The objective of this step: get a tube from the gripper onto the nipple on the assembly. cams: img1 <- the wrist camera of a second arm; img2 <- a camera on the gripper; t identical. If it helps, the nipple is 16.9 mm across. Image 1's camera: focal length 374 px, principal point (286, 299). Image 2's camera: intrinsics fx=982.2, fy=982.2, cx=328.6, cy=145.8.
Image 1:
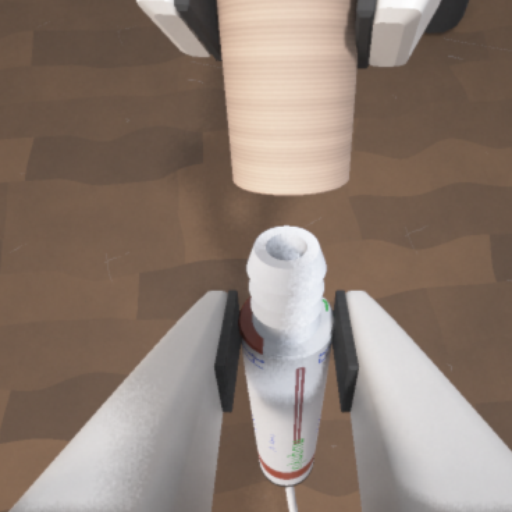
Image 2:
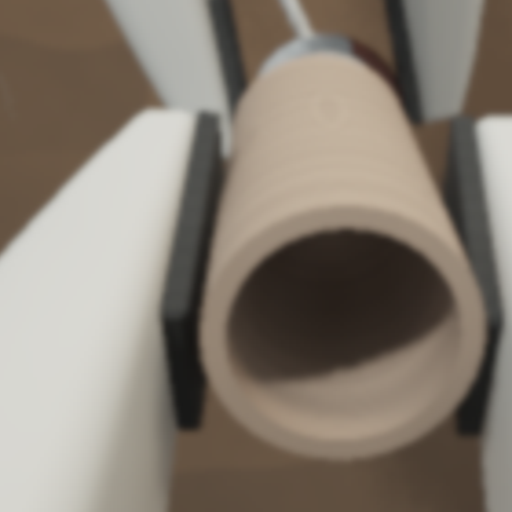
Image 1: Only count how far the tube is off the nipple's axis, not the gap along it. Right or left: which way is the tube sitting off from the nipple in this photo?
right
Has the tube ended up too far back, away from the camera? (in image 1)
Yes
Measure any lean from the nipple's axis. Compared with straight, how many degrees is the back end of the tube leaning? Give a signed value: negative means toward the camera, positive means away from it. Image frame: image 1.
+16°
